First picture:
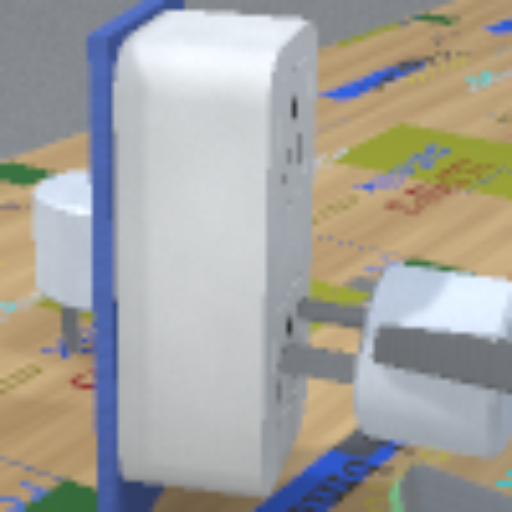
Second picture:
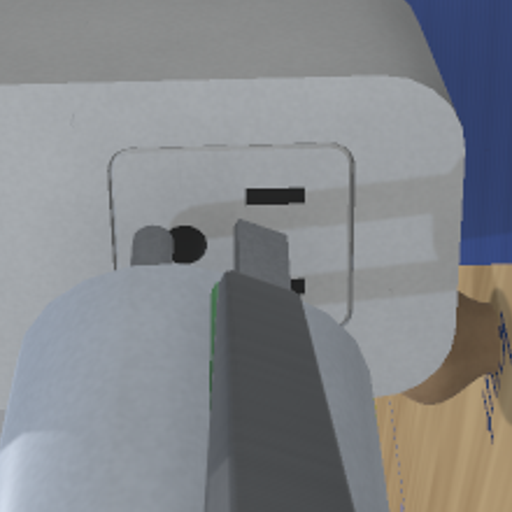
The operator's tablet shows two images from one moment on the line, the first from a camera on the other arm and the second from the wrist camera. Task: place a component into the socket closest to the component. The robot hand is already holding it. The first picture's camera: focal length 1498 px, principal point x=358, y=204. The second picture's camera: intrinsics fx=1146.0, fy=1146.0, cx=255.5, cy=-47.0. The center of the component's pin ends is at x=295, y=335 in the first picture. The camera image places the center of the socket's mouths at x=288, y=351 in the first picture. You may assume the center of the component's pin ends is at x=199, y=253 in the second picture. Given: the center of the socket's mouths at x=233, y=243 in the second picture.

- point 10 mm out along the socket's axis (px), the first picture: x=333, y=356
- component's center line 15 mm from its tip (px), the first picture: x=360, y=346
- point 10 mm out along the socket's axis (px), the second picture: x=234, y=294
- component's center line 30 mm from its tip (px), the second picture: x=192, y=470
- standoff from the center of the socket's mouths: 1.4 mm
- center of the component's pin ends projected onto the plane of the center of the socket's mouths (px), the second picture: x=199, y=246
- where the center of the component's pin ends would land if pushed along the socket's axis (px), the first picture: x=288, y=334
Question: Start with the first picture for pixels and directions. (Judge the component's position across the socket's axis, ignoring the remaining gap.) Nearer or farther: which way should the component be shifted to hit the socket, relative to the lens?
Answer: Farther
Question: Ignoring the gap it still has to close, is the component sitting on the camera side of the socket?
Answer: Yes
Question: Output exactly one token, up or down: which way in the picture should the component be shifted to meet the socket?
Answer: down
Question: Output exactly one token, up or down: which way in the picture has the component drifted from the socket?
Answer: up
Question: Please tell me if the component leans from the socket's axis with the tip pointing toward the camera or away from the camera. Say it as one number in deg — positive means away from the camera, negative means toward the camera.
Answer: 7
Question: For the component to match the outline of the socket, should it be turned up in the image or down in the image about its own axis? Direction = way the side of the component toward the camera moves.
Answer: down
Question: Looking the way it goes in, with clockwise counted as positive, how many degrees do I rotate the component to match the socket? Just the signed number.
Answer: -25
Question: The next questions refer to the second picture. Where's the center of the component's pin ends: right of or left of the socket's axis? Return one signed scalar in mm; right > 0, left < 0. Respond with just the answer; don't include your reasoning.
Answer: -4.1
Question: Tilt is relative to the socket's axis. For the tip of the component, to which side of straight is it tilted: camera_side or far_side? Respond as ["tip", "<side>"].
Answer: ["tip", "camera_side"]
